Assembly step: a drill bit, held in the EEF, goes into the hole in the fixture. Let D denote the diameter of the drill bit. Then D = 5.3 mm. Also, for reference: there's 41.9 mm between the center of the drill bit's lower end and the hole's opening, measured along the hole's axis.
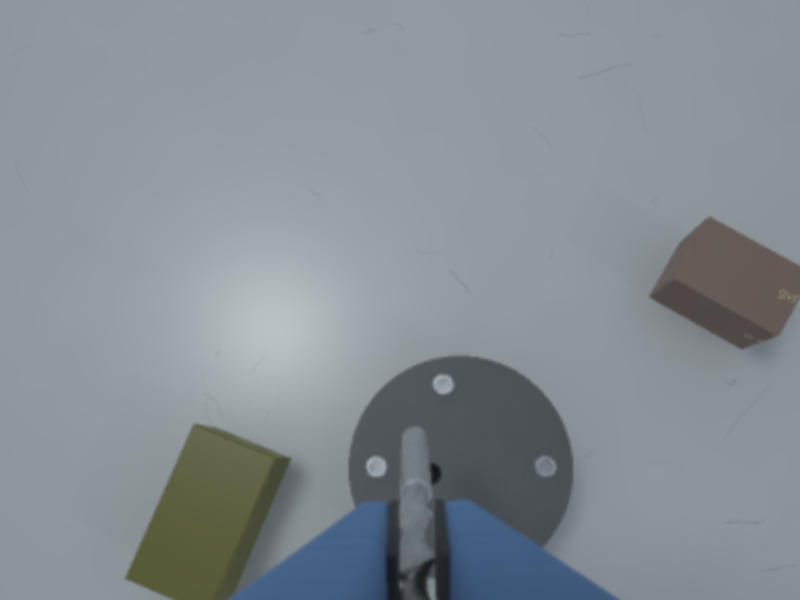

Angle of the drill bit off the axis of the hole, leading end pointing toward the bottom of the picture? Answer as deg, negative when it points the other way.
-21

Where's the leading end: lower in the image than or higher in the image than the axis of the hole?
higher

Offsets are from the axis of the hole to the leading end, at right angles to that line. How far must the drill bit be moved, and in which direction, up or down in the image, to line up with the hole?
8.0 mm down

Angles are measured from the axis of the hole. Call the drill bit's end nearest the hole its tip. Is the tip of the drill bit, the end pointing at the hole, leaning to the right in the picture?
No

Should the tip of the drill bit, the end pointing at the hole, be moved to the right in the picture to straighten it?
Yes

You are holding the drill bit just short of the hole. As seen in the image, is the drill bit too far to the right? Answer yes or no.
No

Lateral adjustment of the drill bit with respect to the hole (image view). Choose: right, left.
Right
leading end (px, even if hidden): [414, 438]
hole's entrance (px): [430, 474]
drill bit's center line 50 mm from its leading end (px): [417, 560]
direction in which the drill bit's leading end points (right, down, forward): [-0.02, -0.24, 0.97]
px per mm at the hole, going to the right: 3.7
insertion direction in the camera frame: [0.01, 0.13, 0.99]
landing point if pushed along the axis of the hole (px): [418, 444]
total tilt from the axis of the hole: 21°
